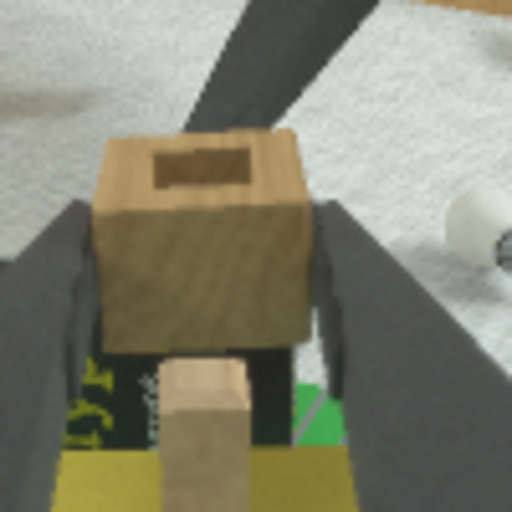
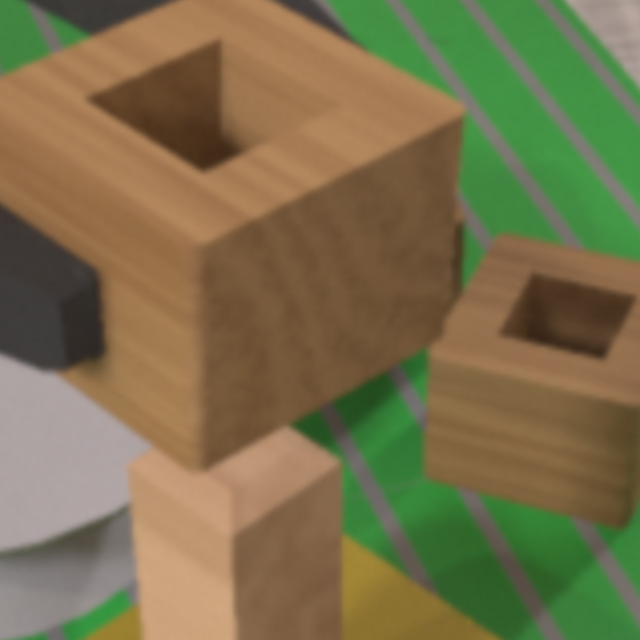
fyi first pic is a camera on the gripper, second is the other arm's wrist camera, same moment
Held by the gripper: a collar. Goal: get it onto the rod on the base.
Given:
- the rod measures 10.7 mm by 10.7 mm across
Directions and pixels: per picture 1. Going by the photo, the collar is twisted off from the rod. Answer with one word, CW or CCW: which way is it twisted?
CW

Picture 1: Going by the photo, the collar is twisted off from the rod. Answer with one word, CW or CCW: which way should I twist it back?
CCW

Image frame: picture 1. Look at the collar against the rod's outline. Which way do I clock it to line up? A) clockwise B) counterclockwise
B

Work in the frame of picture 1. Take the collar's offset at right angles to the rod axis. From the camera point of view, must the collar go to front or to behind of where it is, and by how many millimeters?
To behind, 0.8 mm

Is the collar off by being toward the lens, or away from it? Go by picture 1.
Toward the lens, 0.8 mm.

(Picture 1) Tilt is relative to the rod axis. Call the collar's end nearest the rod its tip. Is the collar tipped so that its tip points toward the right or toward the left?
Its tip points toward the right.

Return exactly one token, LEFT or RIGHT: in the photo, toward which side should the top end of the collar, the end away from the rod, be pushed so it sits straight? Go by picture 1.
RIGHT

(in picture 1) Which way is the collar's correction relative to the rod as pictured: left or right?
Left

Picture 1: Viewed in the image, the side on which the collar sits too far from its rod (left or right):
Right
